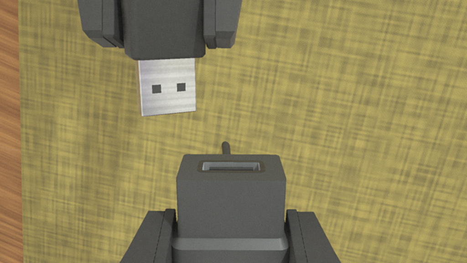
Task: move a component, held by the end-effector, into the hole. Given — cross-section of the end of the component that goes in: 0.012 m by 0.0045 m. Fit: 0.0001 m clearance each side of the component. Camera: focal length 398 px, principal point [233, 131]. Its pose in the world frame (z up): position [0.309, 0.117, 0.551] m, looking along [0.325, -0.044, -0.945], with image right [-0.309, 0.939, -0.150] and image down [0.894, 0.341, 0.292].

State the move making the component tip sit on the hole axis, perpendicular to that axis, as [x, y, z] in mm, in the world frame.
[-4.4, 13.9, 2.4]
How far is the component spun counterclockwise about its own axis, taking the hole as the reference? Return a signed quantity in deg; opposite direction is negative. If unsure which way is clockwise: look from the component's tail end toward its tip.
23
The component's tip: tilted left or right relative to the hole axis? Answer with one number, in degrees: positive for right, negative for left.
0
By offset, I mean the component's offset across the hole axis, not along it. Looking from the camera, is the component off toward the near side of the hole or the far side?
Far side
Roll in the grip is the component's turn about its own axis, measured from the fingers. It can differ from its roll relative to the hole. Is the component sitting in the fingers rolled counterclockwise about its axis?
Yes
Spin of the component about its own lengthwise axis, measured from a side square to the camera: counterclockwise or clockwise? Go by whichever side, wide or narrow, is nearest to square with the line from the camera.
Counterclockwise
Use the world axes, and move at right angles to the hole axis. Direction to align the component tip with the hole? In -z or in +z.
+z
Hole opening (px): [231, 166]
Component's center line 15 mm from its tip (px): [164, 41]
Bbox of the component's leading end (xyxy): [137, 107, 196, 117]
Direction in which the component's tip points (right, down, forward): [-0.01, 0.95, 0.30]
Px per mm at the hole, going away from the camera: 1.8
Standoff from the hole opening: 10.8 mm
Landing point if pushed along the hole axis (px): [169, 158]
